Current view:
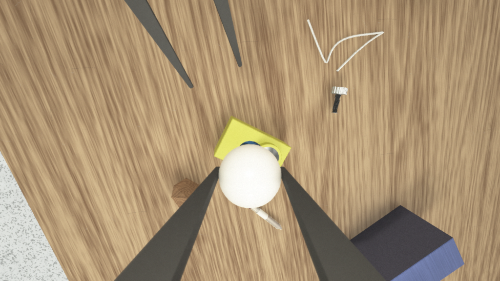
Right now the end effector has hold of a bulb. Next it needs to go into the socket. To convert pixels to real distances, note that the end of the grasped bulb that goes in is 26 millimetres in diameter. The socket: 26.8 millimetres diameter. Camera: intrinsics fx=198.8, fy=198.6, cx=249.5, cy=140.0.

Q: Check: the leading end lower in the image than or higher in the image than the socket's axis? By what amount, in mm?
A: 16.5 mm higher
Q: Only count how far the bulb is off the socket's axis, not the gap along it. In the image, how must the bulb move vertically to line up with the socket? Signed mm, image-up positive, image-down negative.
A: -16.5 mm
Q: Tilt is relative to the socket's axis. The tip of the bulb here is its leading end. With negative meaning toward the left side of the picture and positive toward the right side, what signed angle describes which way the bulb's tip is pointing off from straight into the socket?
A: +8.4°
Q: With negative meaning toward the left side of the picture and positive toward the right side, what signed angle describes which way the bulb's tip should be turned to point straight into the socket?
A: -8.4°
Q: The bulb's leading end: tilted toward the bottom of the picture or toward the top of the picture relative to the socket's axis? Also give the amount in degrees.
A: 0.9 degrees down
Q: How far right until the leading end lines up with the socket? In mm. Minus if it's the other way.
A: 25.1
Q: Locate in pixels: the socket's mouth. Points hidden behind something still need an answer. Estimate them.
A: (267, 158)
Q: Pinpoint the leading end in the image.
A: (250, 153)
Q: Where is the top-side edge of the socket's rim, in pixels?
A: (267, 146)
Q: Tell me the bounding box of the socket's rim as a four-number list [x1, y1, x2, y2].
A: [256, 146, 278, 169]
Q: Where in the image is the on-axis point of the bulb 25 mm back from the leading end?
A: (250, 161)
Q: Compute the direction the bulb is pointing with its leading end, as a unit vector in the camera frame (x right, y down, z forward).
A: [0.00, -0.22, 0.98]
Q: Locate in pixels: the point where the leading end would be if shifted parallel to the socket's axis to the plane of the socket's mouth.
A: (245, 145)
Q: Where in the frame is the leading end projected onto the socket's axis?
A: (275, 168)
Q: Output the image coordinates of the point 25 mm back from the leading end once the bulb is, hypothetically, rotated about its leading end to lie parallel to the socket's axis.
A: (254, 162)
